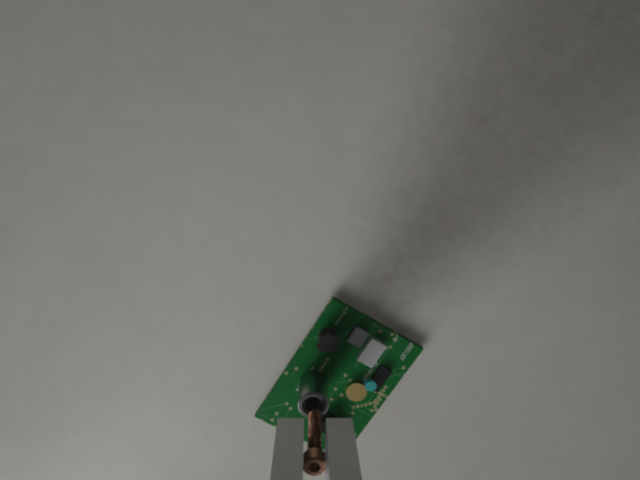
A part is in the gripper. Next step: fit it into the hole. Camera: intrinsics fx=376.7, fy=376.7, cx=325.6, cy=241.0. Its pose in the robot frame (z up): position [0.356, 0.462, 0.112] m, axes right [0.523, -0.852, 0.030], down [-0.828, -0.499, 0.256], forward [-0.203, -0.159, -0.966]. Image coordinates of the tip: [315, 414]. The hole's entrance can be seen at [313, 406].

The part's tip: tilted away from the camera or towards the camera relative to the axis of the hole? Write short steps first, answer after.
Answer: Tip at [315, 414]
10 mm back along its center line: [314, 440]
If it were straight, that would be at [315, 439]
The difference has a component of 1.1 px away from the camera
At about 2.97 px/mm, that's 1.1 / 2.97 = 0.4 mm
Its rear end leans asin(0.4 / 10) = 2° that way, so its tip points towards the camera
=> towards
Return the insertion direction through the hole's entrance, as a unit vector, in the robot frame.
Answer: [0.00, 0.00, -1.00]
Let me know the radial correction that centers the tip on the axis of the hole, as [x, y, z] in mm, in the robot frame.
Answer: [2.0, 1.9, 0.0]
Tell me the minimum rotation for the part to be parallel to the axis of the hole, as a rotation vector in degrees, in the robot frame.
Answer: [0, 2, 0]
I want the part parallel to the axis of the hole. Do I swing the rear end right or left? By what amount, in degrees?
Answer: right, 1°
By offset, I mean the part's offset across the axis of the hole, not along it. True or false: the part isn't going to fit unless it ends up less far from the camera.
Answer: True
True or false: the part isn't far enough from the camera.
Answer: False
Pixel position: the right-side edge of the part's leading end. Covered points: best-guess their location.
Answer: [321, 414]
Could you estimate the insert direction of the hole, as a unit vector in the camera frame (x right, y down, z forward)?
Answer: [-0.03, -0.26, 0.97]
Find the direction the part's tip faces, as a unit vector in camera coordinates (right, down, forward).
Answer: [-0.01, -0.29, 0.96]
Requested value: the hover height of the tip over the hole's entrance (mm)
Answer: 0.2 mm
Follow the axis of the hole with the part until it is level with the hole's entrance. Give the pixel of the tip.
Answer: [315, 413]
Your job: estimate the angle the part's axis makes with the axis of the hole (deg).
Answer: 2°
